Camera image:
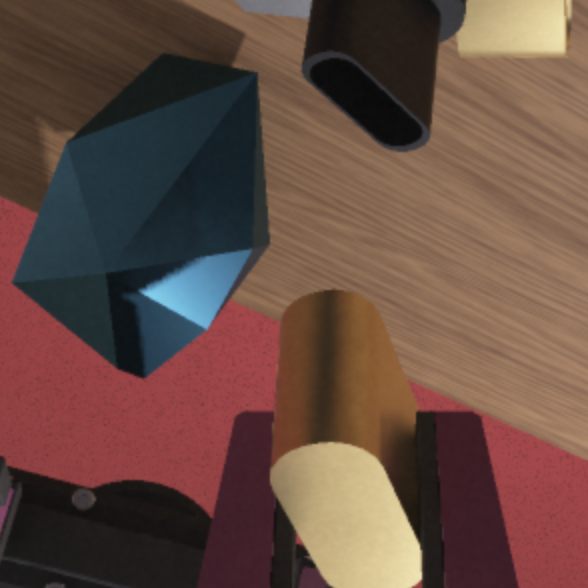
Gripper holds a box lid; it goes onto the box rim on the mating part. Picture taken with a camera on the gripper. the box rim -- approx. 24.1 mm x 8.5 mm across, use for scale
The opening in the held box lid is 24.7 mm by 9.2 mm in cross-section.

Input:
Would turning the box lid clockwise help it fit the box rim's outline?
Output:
No.
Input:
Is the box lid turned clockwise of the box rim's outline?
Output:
Yes.
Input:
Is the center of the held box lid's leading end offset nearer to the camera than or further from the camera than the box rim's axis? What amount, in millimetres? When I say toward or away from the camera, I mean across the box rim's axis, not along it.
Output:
1.7 mm nearer
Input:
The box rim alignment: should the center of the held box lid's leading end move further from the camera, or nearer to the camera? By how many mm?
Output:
1.7 mm further
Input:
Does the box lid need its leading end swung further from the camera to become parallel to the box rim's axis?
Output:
No
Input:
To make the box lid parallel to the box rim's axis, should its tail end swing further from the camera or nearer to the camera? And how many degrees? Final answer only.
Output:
20 degrees further
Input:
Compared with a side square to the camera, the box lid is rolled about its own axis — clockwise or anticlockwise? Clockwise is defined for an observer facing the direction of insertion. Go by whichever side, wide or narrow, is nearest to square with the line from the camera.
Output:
Anticlockwise
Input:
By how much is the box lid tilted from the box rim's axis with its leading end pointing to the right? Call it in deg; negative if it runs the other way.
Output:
-4
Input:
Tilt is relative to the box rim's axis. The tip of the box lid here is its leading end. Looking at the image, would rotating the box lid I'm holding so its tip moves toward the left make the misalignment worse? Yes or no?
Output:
Yes
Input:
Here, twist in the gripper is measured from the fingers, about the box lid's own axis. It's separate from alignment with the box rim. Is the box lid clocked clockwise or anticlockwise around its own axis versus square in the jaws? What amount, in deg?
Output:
18 degrees anticlockwise
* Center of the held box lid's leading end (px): (352, 371)
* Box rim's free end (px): (367, 104)
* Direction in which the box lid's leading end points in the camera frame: [0.00, -0.71, 0.70]
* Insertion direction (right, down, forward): [0.10, -0.90, 0.42]
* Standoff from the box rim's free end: 42.7 mm
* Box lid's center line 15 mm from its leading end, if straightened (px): (339, 482)
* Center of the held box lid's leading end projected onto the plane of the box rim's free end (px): (383, 98)
